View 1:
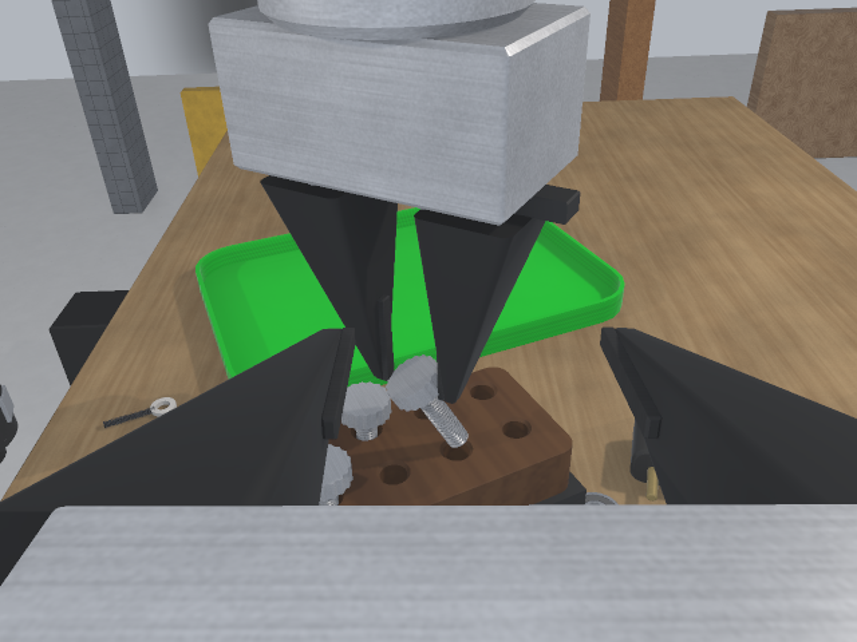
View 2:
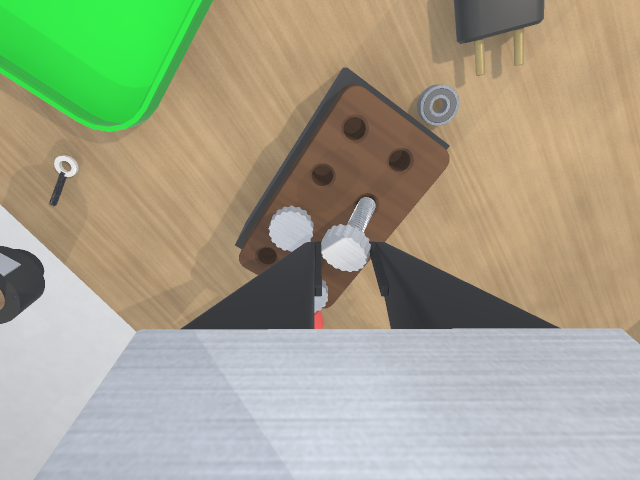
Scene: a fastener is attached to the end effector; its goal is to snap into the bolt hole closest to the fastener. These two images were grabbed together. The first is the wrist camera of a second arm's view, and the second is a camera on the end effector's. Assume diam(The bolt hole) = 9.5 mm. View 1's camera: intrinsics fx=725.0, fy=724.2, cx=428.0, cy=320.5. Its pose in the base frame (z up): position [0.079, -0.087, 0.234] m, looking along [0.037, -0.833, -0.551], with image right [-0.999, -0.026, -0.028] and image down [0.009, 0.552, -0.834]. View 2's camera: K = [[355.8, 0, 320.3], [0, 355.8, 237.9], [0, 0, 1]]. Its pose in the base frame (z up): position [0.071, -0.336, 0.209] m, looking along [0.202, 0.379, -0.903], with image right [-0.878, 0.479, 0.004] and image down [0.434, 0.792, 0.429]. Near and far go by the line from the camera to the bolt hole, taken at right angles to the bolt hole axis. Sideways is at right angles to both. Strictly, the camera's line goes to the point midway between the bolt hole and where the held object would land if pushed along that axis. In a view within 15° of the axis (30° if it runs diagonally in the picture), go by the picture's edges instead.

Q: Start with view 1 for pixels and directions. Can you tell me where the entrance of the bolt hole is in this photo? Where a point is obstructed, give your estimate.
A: (456, 449)

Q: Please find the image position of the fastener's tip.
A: (458, 439)

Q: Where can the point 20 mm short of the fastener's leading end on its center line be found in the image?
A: (431, 403)

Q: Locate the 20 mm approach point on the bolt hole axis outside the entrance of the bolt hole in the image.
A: (455, 405)

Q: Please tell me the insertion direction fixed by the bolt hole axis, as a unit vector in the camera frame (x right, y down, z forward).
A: [0.03, 0.83, 0.55]

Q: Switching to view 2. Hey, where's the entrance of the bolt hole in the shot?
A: (366, 205)

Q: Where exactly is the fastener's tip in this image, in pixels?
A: (367, 204)

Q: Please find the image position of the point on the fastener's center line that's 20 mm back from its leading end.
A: (353, 231)

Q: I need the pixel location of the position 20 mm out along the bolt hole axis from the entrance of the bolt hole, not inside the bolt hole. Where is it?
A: (372, 222)

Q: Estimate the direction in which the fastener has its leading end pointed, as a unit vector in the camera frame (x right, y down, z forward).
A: [0.37, -0.63, 0.68]

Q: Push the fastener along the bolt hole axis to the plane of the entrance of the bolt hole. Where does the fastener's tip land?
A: (366, 201)

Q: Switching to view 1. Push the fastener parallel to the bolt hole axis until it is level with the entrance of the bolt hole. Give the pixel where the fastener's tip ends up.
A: (458, 445)

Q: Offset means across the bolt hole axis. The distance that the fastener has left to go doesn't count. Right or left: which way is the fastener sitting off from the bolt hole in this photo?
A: right

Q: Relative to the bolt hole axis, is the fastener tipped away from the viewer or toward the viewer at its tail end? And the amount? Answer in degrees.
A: 4° toward

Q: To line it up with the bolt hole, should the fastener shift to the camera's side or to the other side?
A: the camera's side

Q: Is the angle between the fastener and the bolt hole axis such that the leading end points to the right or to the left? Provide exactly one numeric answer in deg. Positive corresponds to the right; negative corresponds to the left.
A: 28

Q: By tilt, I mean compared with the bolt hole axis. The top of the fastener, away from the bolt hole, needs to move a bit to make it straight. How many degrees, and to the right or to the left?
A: 28° to the right

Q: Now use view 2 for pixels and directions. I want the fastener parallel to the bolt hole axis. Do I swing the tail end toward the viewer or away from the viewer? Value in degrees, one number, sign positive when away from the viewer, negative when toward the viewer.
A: -8

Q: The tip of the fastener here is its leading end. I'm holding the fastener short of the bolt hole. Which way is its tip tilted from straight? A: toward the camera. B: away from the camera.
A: A
